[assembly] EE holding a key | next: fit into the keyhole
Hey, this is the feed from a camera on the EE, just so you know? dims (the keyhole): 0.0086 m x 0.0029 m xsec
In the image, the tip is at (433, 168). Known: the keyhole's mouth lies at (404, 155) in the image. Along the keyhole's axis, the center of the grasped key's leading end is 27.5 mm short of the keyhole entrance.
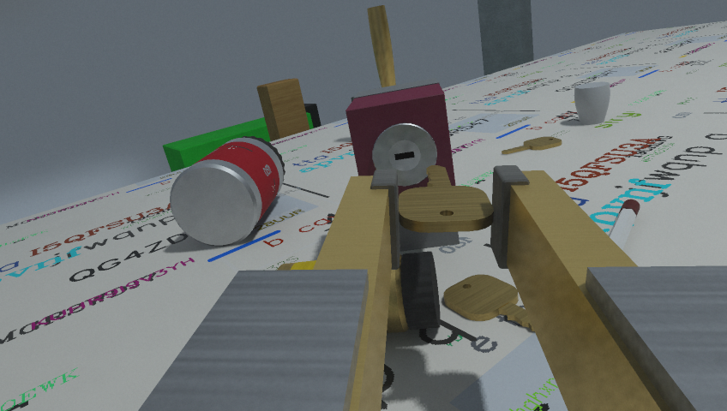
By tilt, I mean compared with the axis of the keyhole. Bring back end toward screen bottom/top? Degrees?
Toward screen top, 1.8°
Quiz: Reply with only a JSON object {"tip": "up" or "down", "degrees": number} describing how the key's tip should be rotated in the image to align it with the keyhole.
{"tip": "down", "degrees": 1.8}
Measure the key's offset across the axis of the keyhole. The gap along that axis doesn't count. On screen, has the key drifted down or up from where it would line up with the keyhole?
Up
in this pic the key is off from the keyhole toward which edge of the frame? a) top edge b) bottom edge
a
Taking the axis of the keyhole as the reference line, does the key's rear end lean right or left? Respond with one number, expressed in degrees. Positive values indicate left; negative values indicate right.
-1.5
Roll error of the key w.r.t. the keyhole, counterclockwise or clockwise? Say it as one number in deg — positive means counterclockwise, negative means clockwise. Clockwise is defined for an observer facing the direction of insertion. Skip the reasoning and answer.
-7.0
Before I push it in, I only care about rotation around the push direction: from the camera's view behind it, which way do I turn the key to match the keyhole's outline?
Counterclockwise
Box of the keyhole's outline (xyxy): [394, 151, 414, 160]
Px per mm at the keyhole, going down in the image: 2.2
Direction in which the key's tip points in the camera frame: [0.06, -0.39, 0.92]
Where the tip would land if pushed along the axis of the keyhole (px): (430, 150)
